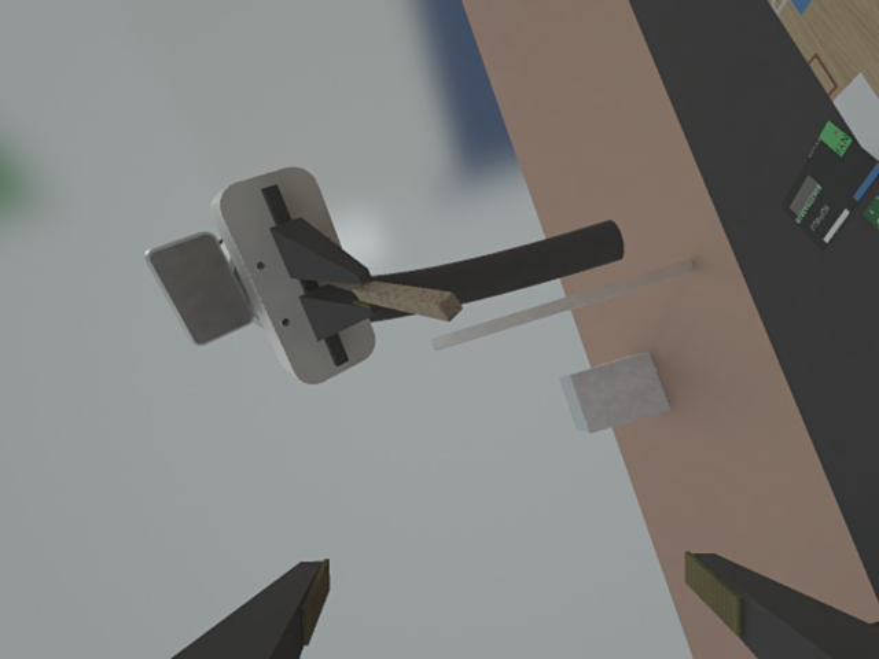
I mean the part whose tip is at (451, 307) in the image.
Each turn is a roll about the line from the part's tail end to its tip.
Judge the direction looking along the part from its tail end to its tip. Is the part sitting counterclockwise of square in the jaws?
No
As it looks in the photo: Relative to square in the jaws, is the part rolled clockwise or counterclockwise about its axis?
Counterclockwise
